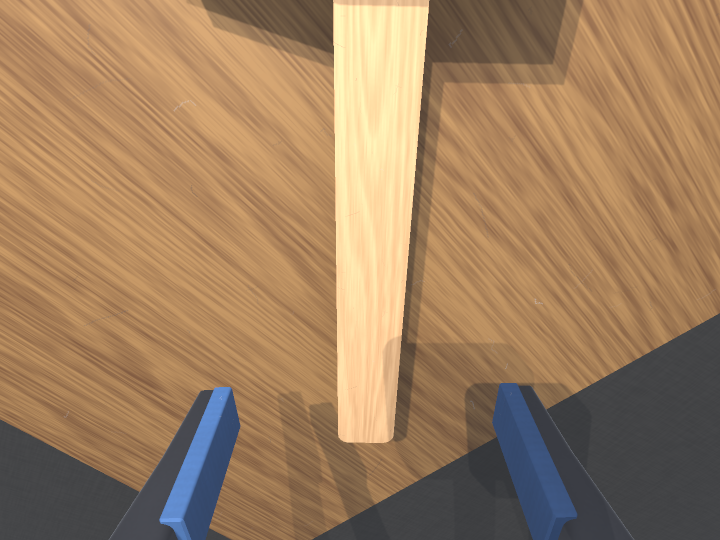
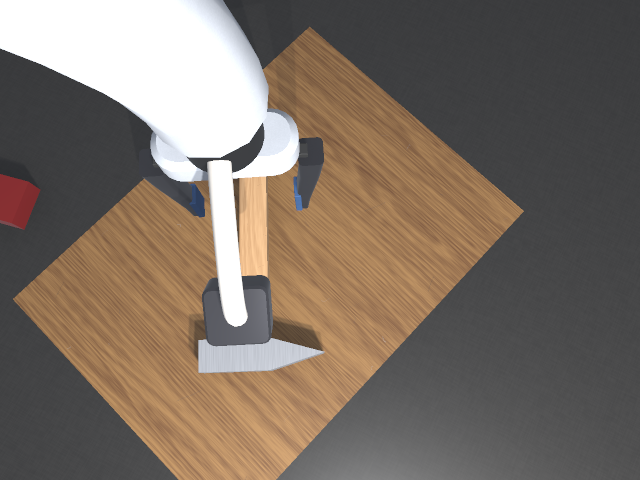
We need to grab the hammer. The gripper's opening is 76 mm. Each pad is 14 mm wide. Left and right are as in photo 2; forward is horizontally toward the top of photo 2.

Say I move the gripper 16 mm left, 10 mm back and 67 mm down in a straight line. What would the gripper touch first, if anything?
The table
